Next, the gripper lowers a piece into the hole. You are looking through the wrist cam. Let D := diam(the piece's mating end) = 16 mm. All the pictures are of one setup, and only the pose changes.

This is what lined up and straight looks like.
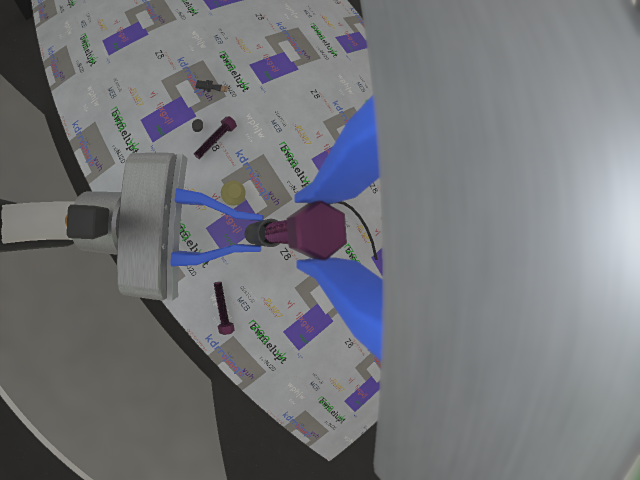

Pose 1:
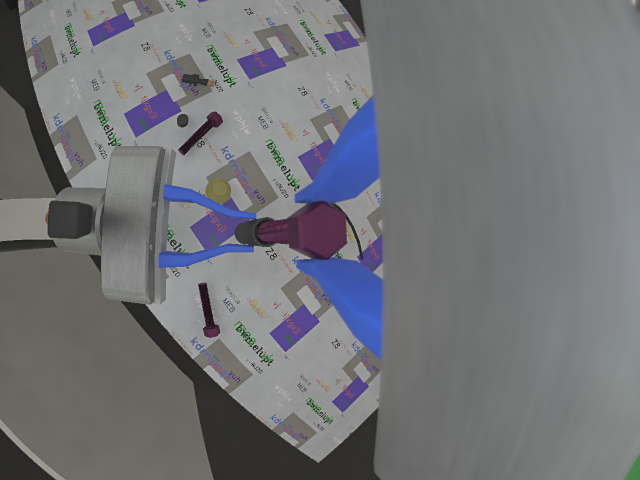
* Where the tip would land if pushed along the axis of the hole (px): (267, 232)

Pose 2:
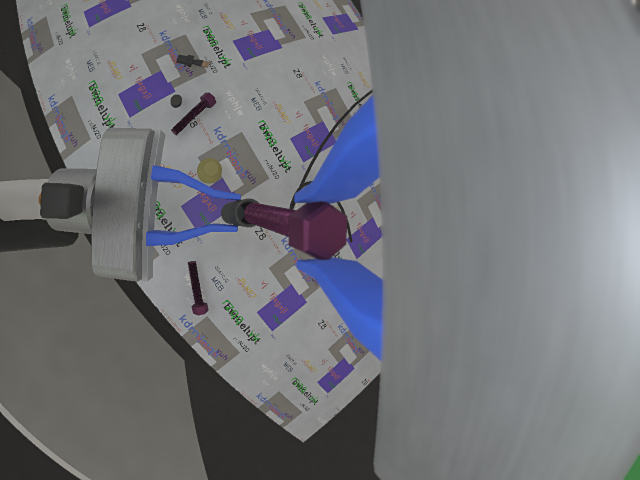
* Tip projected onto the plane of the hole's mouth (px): (249, 213)

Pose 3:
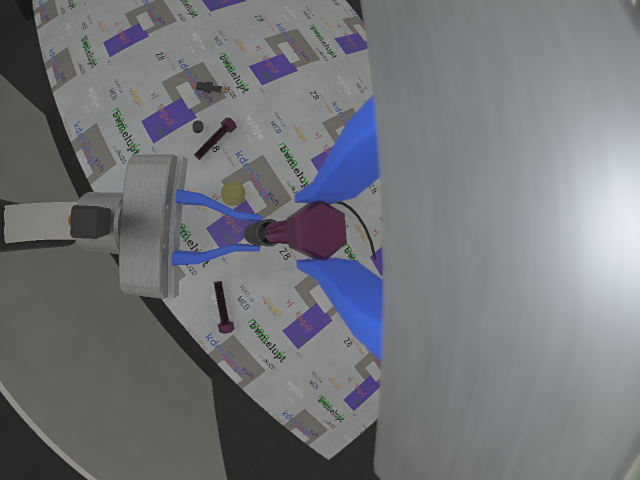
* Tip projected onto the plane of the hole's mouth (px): (269, 233)

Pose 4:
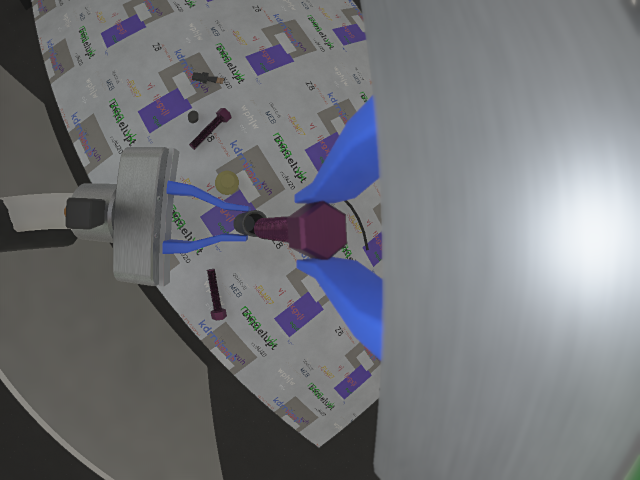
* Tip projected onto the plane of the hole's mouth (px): (256, 228)
